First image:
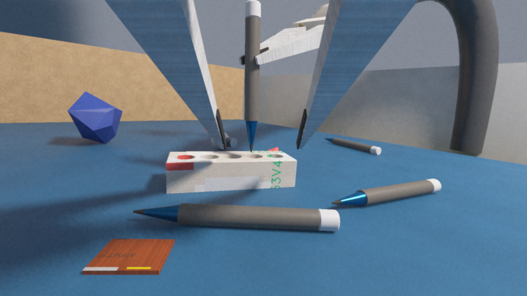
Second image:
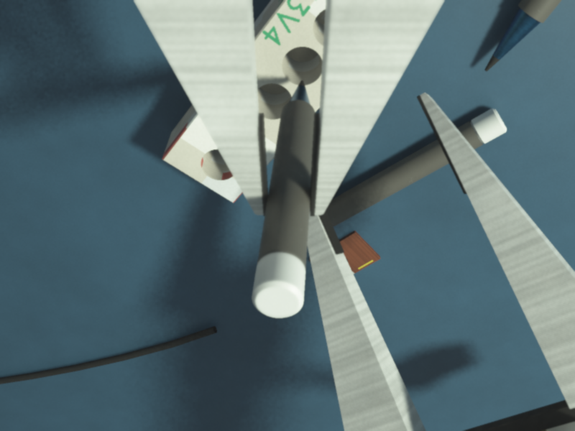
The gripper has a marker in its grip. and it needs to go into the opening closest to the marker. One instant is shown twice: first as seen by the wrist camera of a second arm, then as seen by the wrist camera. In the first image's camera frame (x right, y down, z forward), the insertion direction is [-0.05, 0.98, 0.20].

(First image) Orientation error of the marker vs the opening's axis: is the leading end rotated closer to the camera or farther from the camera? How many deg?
1° closer
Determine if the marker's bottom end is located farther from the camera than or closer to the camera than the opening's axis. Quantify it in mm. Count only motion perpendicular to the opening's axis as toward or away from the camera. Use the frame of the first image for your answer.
4 mm closer
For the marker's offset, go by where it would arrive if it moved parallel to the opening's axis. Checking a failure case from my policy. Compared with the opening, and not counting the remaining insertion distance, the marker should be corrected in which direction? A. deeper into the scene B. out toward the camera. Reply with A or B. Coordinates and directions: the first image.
A
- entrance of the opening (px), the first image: (254, 156)
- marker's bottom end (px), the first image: (251, 152)
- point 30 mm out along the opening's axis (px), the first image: (255, 123)
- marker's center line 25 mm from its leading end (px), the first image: (251, 124)
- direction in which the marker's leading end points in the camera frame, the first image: [-0.02, 0.98, 0.18]
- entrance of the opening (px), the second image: (302, 66)
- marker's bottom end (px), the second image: (302, 81)
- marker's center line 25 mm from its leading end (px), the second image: (298, 110)
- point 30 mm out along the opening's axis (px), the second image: (301, 100)
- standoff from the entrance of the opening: 4 mm
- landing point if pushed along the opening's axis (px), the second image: (302, 77)
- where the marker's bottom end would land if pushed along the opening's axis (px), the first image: (250, 156)
